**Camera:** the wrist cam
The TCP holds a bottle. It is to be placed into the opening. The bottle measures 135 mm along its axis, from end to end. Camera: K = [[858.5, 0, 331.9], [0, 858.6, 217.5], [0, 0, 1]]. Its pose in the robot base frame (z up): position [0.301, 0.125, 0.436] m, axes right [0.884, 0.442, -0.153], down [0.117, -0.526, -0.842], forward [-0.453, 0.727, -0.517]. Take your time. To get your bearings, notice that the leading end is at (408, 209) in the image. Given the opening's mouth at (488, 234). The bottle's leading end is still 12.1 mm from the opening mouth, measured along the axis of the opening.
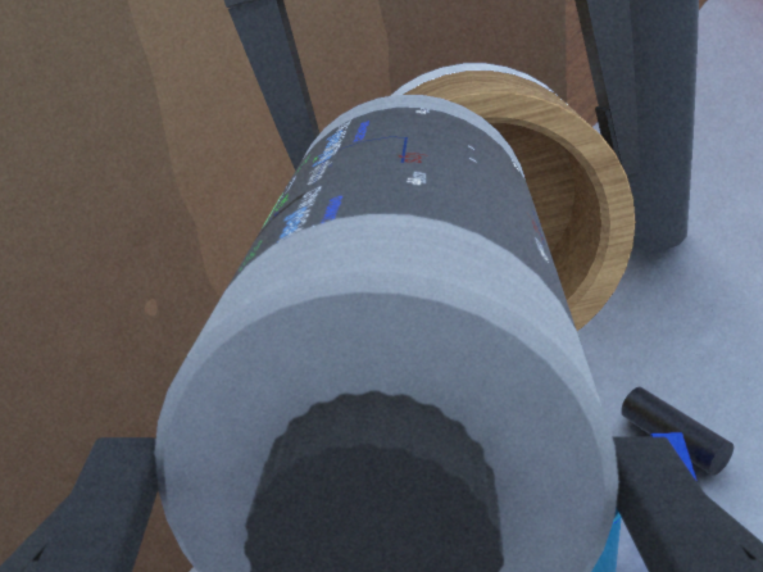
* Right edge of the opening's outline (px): (601, 206)
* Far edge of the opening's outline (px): (512, 332)
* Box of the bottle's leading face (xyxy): [301, 101, 520, 308]
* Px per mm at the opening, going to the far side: 3.3
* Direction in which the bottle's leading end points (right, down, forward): [0.12, -0.32, 0.94]
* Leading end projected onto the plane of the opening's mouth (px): (407, 195)
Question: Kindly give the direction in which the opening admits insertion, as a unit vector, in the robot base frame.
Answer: [-0.43, 0.88, -0.23]
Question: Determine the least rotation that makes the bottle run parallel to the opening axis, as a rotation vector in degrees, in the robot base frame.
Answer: [0, 1, 4]
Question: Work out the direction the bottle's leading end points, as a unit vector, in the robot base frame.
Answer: [-0.36, 0.90, -0.23]
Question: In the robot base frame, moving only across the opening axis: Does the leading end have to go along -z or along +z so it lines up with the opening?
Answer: -z
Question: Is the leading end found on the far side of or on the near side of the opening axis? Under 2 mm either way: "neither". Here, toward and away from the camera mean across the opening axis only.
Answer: Near side
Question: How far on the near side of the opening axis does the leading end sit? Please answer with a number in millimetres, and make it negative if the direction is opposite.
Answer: 17
